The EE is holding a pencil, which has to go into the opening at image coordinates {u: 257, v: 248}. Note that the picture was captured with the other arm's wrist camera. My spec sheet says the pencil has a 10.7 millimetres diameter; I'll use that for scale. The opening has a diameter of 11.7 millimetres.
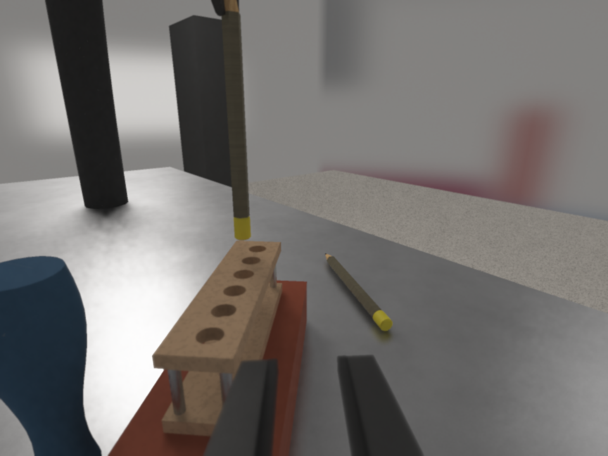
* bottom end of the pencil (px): [242, 238]
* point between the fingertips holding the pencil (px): [228, 17]
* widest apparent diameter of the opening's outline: 18 px
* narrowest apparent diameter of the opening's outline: 6 px
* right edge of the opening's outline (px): [266, 248]
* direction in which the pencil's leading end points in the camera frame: [0.00, 0.95, 0.31]
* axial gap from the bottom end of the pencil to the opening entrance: 9.3 mm

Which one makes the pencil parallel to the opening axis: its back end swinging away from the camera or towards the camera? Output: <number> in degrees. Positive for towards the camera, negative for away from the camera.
1

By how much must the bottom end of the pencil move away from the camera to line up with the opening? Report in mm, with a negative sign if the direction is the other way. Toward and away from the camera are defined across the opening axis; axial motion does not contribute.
2.9
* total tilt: 1°
